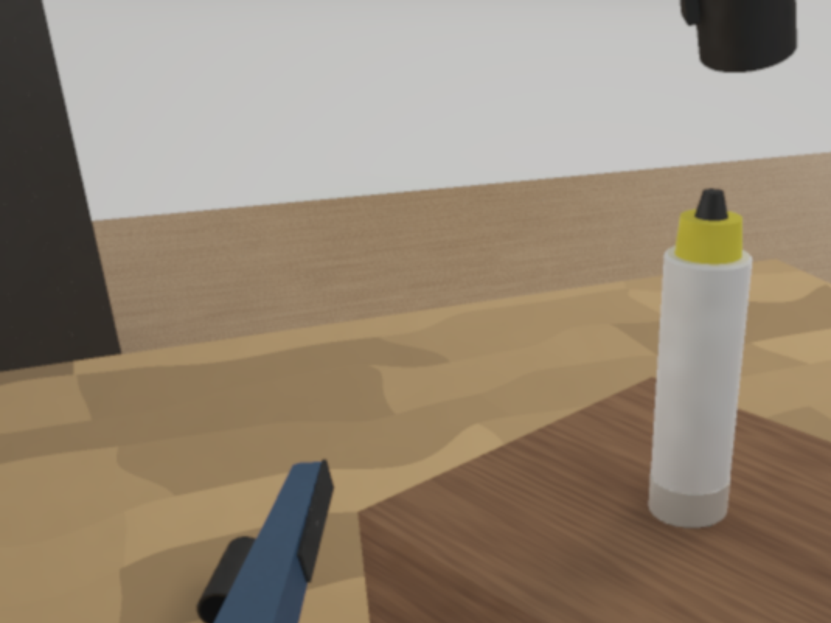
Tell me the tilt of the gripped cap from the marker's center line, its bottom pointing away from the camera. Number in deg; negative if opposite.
+16

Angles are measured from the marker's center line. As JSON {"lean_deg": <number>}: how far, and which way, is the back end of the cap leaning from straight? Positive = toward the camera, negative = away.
{"lean_deg": 16}

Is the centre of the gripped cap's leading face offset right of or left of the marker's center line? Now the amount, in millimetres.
4.5 mm right

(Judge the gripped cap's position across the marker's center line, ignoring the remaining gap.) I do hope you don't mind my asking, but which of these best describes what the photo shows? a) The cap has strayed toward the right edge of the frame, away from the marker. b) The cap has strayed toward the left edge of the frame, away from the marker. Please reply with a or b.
a

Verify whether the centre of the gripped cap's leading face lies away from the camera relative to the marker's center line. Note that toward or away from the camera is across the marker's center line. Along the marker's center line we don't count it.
No

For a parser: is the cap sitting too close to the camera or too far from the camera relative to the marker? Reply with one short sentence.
It is too close to the camera.

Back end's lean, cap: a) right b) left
b

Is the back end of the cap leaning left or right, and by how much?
Left, 9°
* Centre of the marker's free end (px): (713, 190)
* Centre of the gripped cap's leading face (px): (747, 52)
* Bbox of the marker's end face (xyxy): [702, 188, 724, 193]
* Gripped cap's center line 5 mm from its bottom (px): (746, 26)
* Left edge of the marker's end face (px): (702, 190)
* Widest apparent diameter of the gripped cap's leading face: 99 px
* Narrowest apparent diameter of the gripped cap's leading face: 39 px
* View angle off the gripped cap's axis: 68°
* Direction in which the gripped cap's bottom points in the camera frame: [0.17, 0.71, 0.68]
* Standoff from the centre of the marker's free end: 28.0 mm
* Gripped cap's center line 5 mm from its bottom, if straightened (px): (750, 24)
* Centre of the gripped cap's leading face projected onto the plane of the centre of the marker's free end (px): (734, 198)
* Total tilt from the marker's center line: 19°
